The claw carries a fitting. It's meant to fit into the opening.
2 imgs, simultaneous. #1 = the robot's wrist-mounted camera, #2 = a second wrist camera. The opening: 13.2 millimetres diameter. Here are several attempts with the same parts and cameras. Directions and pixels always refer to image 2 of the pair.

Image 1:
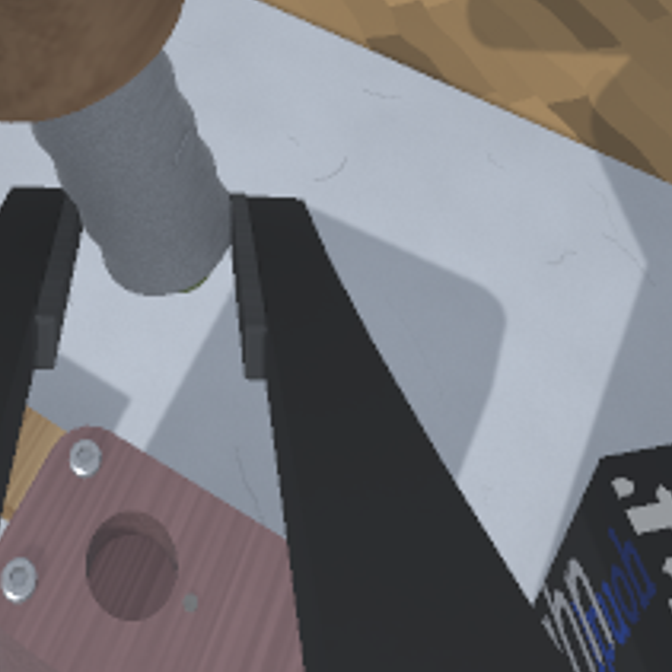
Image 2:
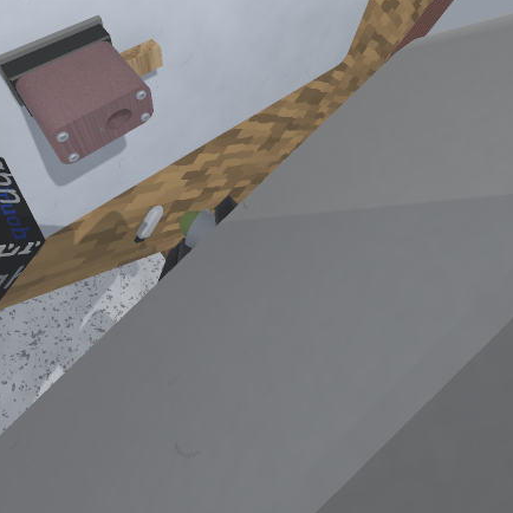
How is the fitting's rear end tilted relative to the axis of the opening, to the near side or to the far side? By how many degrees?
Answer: Near side, 4 degrees
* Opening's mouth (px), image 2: (119, 119)

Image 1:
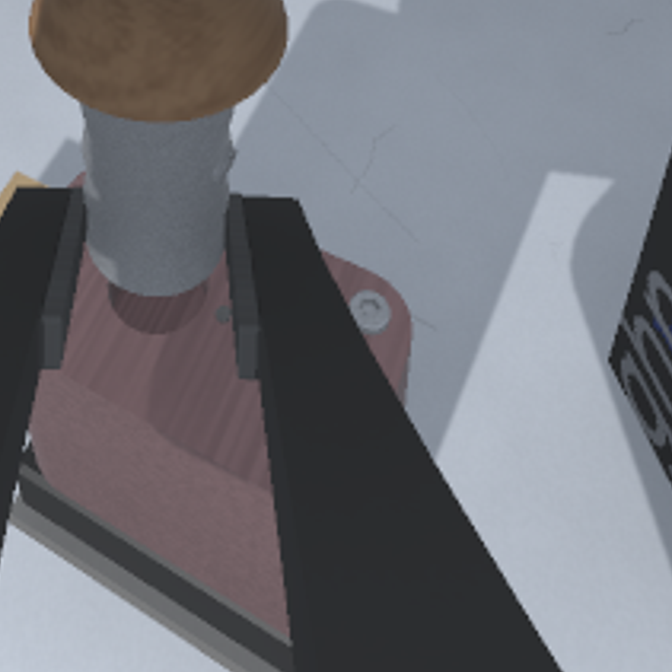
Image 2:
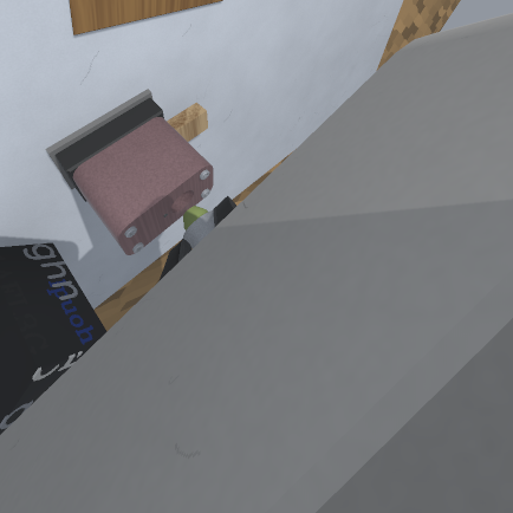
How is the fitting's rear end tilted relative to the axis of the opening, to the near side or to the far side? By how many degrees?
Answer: Far side, 3 degrees
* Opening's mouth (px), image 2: (182, 201)

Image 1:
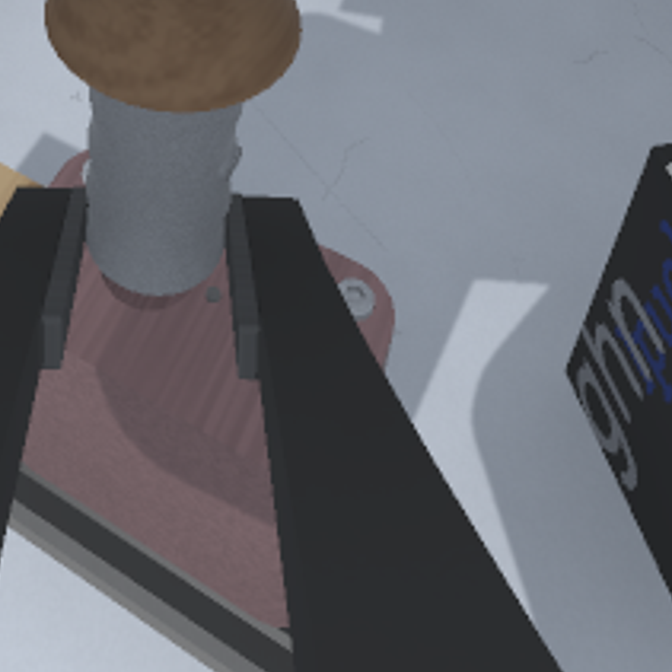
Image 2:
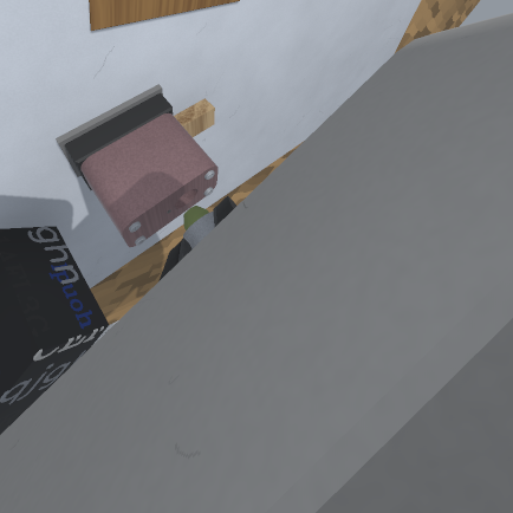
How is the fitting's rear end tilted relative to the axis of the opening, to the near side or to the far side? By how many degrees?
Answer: Far side, 2 degrees
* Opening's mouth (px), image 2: (186, 199)

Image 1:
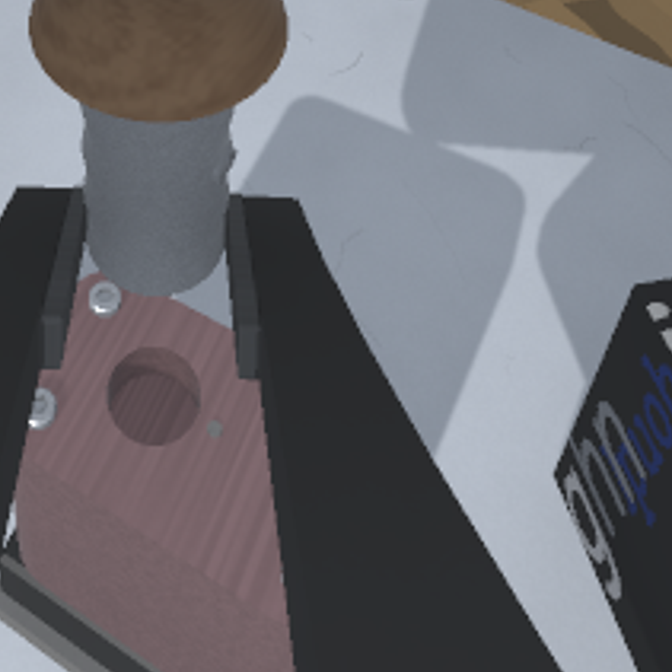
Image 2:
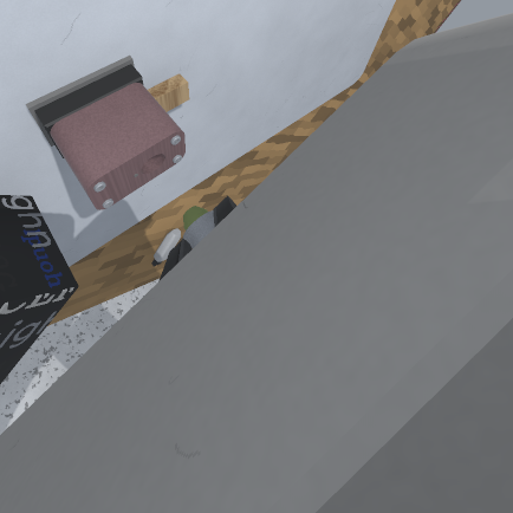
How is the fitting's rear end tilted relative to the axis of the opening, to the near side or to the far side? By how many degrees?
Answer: 0 degrees
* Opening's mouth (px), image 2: (153, 164)

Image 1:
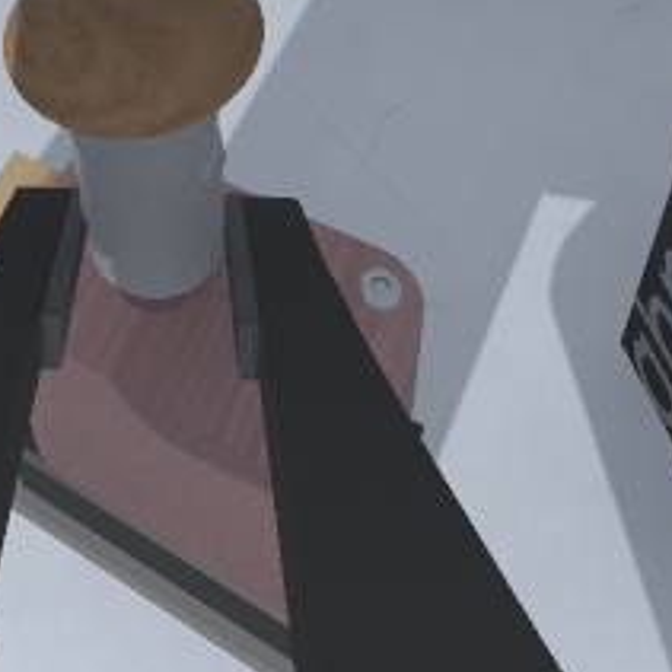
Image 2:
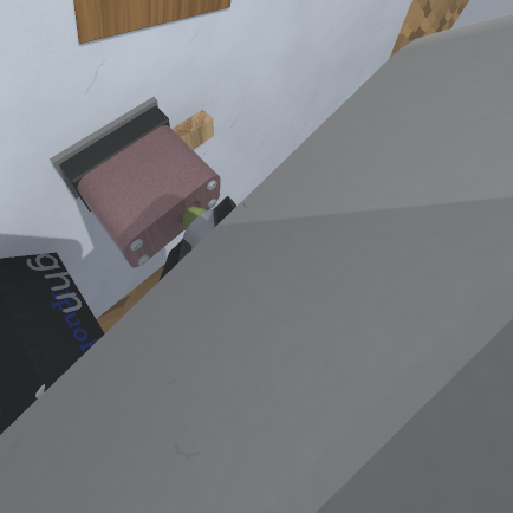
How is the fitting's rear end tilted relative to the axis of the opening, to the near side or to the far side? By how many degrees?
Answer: 0 degrees
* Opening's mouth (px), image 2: (188, 212)

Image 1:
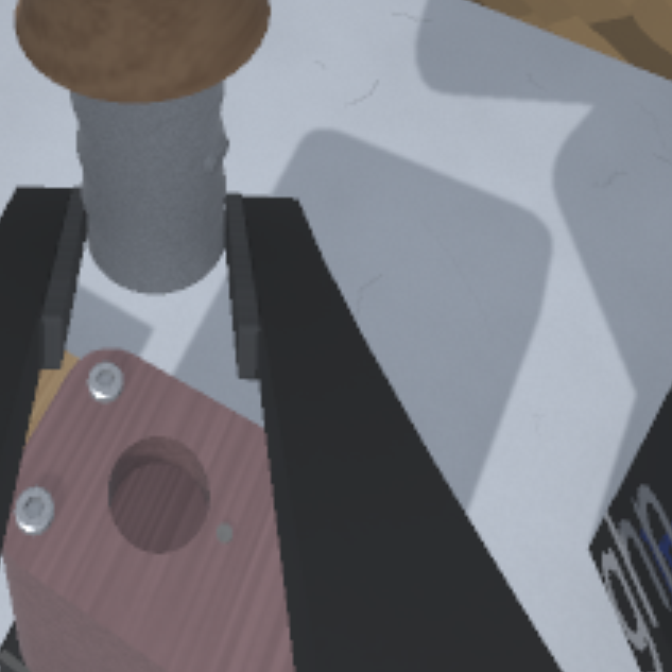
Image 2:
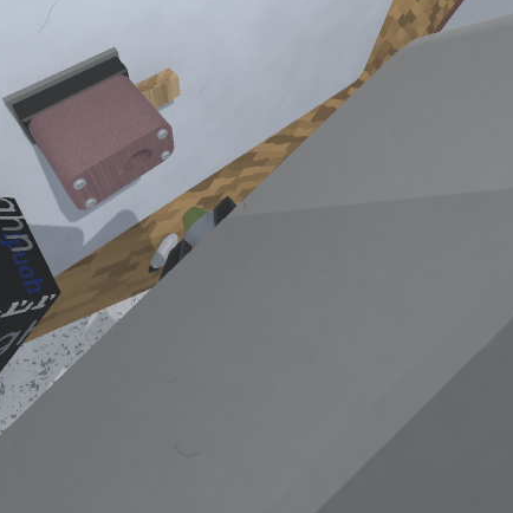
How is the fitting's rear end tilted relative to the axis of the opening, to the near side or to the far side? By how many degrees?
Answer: Far side, 3 degrees
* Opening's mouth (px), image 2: (138, 160)
